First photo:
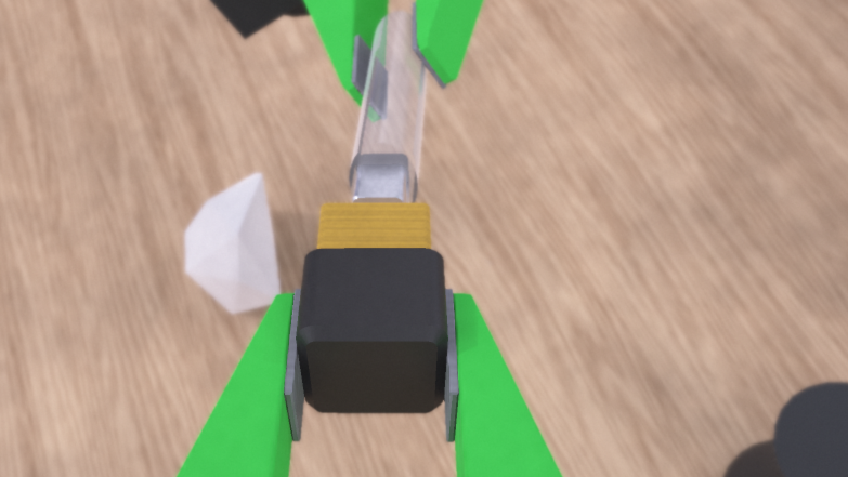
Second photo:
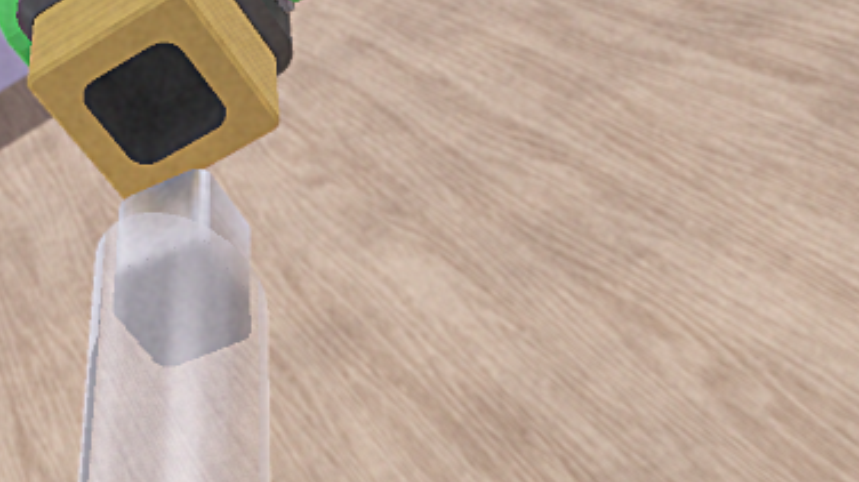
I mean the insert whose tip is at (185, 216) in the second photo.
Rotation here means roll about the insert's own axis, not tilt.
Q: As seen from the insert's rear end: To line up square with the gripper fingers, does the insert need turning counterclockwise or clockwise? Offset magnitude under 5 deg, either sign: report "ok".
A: Clockwise
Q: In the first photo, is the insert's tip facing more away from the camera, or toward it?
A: Toward
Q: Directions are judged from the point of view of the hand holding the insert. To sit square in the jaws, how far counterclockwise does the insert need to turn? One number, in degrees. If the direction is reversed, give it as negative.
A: -29
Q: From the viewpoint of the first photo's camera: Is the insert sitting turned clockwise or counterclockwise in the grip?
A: Clockwise
